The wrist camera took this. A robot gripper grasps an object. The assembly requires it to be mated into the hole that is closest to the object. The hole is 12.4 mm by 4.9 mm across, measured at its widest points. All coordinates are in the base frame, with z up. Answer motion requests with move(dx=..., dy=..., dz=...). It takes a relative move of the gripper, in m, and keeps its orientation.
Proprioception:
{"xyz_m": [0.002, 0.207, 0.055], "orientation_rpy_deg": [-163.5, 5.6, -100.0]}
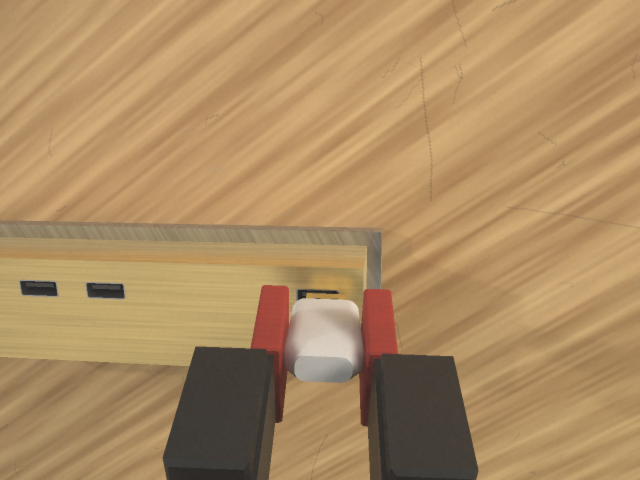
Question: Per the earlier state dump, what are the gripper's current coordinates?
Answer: [0.002, 0.207, 0.055]
